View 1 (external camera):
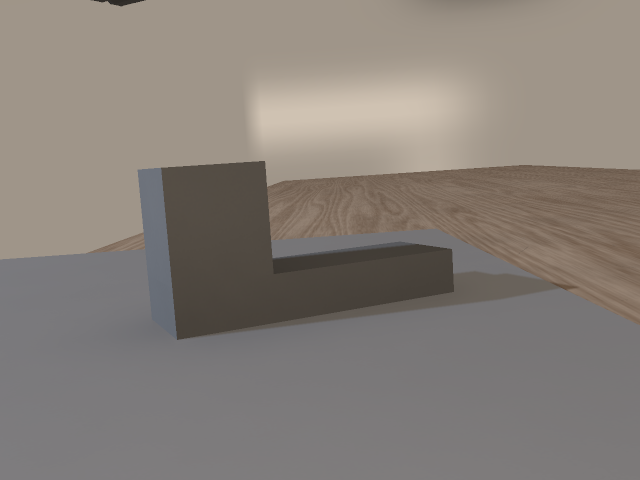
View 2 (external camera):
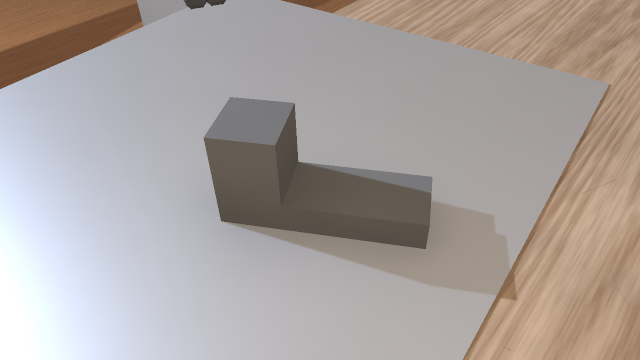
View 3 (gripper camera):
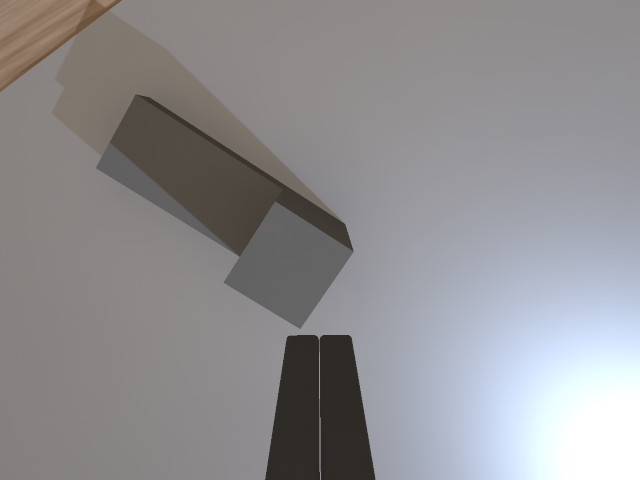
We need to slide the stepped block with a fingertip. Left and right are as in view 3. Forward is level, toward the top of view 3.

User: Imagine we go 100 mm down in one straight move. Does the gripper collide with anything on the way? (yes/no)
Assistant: yes
